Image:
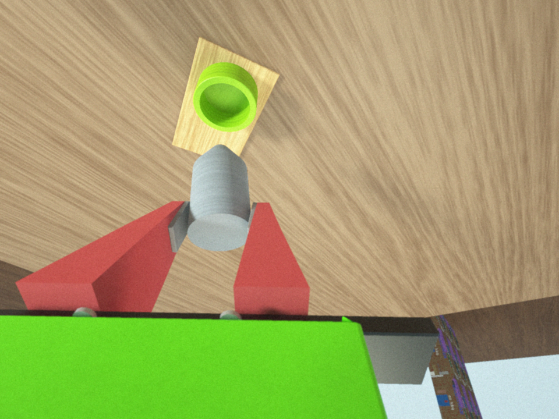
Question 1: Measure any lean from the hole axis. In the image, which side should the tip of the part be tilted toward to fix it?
Right
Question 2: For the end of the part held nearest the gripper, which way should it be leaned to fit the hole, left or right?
left
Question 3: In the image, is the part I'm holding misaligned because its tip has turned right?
No
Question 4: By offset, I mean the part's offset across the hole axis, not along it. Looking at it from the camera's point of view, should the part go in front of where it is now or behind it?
front
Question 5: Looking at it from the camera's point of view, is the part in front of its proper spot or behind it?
behind
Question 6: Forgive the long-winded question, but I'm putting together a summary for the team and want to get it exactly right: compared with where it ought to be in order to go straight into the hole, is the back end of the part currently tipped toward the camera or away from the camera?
Toward
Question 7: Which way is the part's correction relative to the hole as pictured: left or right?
Left
